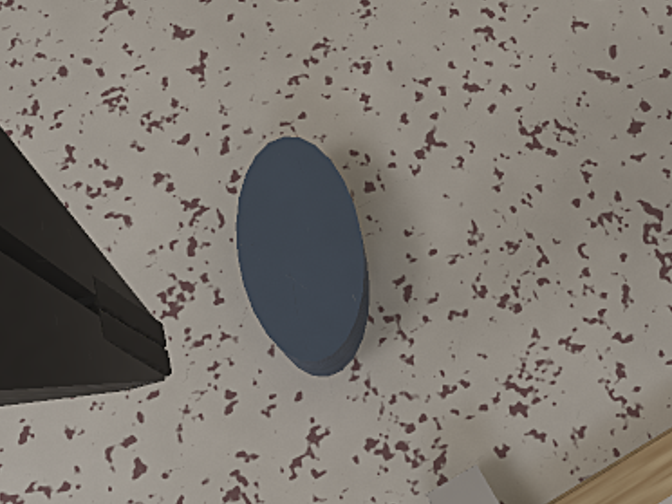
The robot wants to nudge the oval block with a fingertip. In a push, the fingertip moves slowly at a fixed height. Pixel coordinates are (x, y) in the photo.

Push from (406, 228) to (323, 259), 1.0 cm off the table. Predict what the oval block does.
It slides along with almost no turn.
